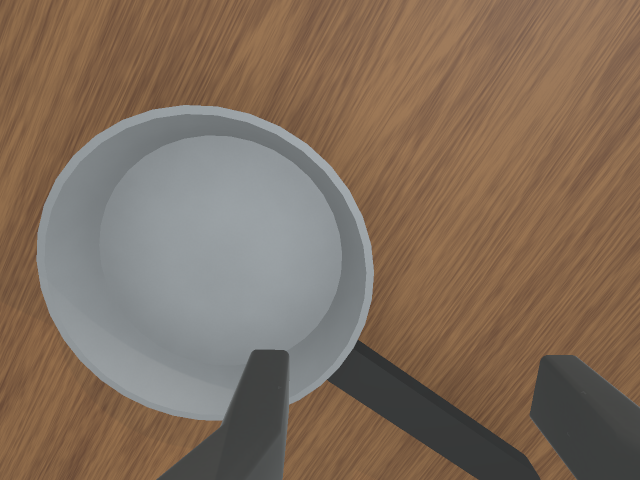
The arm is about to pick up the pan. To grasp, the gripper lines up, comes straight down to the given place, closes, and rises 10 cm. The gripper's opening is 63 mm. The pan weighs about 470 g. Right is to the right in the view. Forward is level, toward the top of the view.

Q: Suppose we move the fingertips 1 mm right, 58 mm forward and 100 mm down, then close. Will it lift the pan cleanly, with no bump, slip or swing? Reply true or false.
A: false
